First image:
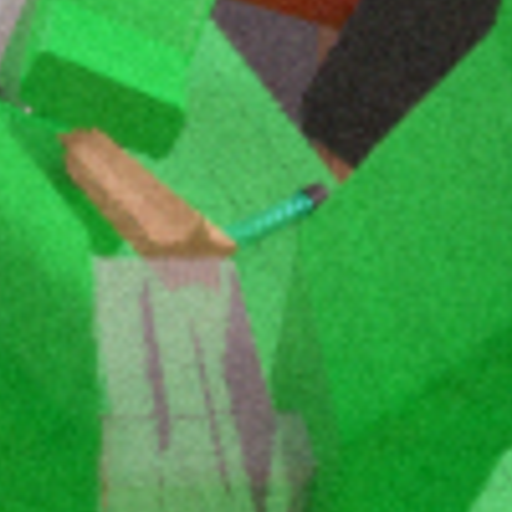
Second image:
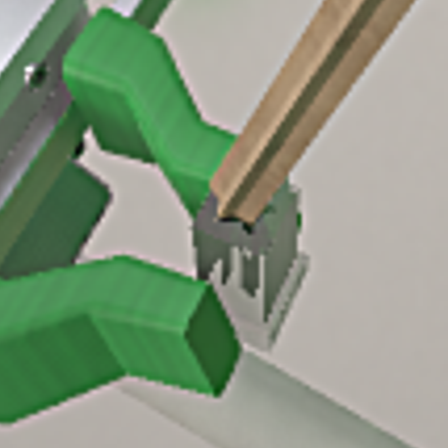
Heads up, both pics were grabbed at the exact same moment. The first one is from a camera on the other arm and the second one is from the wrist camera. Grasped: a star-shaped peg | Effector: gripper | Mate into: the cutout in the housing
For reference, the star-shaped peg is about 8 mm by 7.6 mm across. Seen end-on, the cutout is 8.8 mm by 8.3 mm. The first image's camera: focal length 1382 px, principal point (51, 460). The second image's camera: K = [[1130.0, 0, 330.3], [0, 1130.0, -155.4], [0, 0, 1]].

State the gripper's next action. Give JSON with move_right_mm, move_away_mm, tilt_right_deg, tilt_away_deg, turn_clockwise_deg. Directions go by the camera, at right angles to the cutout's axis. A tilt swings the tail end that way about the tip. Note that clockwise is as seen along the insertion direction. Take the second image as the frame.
{"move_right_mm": 1.4, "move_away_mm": 4.7, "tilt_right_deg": -17, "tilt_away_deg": 3, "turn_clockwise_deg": 23}
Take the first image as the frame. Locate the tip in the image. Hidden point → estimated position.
(197, 259)
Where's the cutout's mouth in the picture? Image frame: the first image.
(160, 316)
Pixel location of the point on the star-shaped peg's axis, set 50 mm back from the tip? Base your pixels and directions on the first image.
(114, 178)
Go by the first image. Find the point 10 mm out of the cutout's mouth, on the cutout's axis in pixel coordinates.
(151, 261)
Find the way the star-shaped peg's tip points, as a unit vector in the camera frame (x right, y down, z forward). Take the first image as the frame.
[0.12, 0.35, -0.93]
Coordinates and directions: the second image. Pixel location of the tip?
(235, 198)
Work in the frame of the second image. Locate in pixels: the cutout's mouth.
(245, 206)
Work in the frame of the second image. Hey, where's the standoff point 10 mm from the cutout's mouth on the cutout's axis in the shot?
(244, 173)
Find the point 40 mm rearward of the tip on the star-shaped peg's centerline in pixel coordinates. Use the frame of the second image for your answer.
(335, 51)
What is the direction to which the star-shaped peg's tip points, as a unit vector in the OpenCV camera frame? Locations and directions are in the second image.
[-0.34, 0.63, 0.70]
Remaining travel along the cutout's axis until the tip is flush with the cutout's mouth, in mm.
12.2 mm
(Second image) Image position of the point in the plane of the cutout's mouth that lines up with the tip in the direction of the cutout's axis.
(237, 237)
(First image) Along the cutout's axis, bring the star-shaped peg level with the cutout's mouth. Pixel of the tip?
(212, 325)
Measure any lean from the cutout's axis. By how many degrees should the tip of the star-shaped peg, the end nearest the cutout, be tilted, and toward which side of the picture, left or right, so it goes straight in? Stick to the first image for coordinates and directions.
9° to the left
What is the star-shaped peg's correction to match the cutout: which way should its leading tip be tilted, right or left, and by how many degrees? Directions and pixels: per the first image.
Left, 9 degrees
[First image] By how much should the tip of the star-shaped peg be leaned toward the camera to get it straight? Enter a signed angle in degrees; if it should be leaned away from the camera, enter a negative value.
-15°
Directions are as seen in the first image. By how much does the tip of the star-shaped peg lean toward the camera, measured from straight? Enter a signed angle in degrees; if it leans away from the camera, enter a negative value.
15°
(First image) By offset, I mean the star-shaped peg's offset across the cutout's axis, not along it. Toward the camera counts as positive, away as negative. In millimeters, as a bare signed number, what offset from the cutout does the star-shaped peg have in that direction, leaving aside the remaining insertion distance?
-2.1
